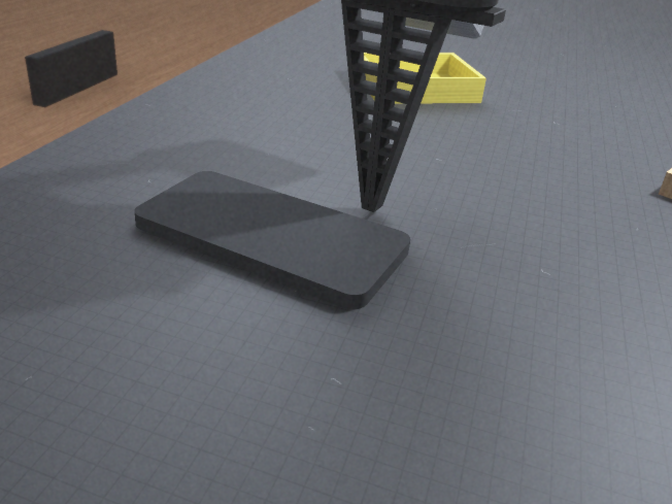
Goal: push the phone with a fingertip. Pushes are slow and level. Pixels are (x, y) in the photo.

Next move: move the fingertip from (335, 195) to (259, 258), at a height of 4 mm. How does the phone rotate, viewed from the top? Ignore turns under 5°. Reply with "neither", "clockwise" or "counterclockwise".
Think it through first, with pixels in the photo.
In the photo, it goes mostly left.
The center of mass is at (269, 230).
The push's line passes below the center of mass.
Pushing left, below the center of mass, turns it clockwise.
Answer: clockwise
